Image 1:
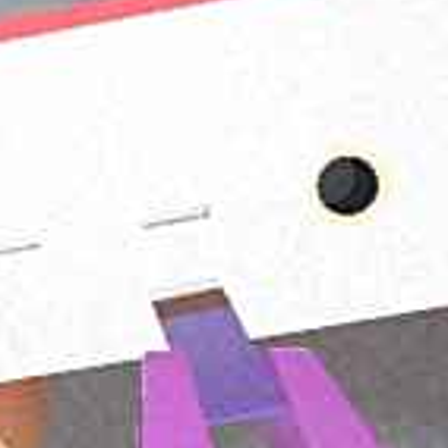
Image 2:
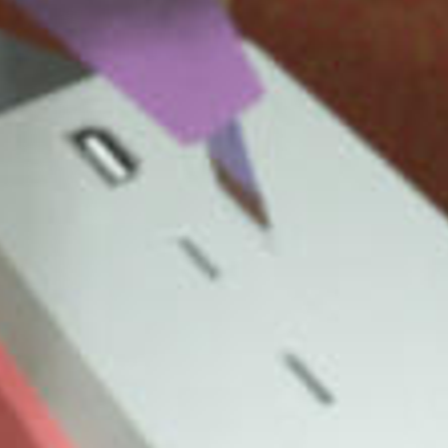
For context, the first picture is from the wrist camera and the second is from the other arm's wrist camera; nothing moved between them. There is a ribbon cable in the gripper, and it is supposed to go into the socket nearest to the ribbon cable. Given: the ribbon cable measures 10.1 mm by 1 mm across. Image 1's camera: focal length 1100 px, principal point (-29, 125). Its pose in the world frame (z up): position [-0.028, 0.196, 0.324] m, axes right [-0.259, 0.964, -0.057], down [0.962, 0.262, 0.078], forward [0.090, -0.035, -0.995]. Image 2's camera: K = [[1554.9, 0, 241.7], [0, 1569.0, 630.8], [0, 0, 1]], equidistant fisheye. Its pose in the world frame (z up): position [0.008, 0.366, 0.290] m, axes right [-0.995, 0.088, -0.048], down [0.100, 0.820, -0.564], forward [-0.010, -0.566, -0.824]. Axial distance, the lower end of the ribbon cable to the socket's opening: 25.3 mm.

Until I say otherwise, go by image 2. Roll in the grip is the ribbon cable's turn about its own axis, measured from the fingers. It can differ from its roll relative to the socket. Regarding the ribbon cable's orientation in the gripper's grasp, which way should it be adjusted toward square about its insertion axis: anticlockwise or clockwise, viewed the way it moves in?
Clockwise

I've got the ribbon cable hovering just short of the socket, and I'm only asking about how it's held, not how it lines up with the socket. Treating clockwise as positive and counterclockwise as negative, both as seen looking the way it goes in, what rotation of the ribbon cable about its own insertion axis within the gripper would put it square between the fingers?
12°

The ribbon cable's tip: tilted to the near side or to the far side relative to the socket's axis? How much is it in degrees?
6° to the far side

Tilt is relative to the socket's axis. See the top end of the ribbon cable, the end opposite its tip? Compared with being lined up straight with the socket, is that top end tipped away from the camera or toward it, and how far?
Toward the camera, 6 degrees.

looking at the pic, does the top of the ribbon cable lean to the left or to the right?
left
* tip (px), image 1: (182, 285)
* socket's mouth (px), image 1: (174, 217)
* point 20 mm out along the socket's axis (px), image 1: (192, 238)
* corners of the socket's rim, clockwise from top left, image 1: (140, 217), (207, 204), (209, 216), (142, 229)
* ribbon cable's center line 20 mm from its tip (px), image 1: (211, 349)
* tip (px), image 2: (251, 229)
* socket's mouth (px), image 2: (306, 375)
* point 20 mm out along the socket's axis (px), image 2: (303, 260)
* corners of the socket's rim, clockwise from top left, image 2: (277, 352), (290, 346), (336, 398), (323, 404)
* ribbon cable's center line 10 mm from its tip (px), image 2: (233, 171)
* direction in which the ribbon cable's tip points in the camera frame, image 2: [0.21, 0.46, 0.87]
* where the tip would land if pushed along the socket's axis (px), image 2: (259, 376)
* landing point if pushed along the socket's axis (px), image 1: (161, 251)

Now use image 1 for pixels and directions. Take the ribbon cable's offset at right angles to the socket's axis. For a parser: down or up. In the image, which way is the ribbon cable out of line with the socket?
down

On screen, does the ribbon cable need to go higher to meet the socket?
Yes
